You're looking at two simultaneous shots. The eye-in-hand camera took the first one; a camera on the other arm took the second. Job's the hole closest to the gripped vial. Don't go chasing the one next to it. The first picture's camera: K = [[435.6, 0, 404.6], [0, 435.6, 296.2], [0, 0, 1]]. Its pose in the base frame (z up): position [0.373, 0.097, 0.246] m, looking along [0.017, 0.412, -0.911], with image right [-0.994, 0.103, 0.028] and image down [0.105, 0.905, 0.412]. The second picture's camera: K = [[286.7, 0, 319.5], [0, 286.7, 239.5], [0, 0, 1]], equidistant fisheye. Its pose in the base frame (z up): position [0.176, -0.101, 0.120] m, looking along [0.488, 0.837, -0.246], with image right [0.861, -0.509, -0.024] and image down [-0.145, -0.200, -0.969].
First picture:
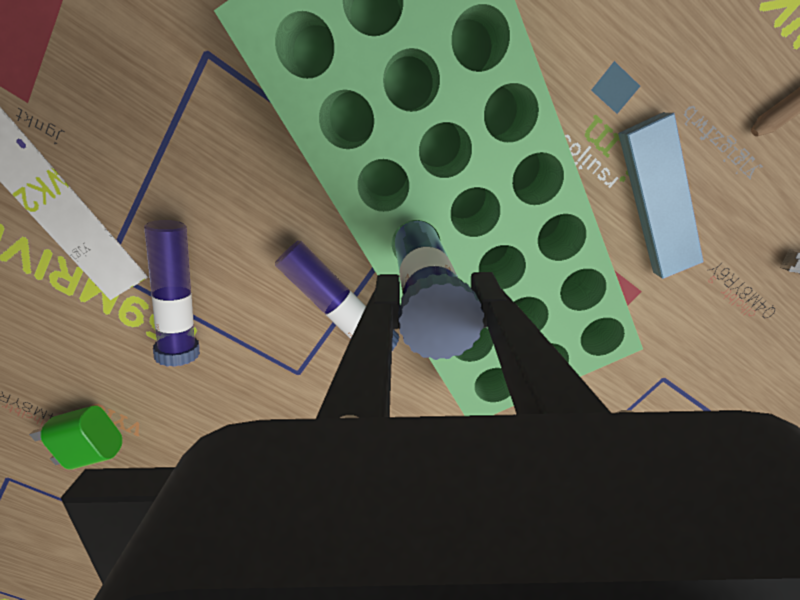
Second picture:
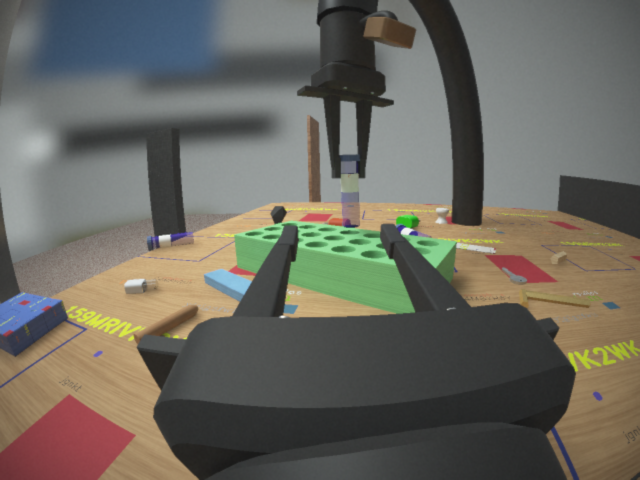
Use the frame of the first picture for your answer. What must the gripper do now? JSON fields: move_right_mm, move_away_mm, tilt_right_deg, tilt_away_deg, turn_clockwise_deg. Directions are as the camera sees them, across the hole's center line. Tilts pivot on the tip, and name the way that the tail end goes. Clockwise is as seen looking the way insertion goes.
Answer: {"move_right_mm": -0.3, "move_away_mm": 3.8, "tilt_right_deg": -2, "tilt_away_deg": 0, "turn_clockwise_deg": 0}
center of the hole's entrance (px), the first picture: (416, 244)
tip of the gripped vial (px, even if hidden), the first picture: (416, 241)
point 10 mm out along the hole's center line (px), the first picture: (417, 250)
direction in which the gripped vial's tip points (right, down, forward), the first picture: [-0.07, -0.41, 0.91]
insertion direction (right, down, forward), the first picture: [-0.03, -0.41, 0.91]
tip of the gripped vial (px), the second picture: (351, 226)
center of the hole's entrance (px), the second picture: (349, 232)
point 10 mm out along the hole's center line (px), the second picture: (349, 223)
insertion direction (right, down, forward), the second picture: [0.02, 0.97, 0.25]
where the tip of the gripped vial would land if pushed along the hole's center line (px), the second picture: (351, 232)
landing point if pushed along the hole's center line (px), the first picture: (415, 236)
